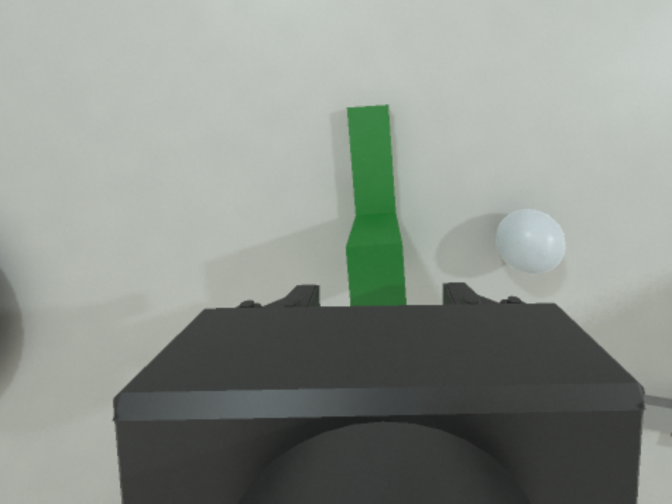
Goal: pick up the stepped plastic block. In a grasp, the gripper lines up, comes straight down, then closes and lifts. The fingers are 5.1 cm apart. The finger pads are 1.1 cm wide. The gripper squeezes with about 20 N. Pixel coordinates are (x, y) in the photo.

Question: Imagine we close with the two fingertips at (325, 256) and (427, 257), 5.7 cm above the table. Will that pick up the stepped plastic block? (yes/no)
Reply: yes
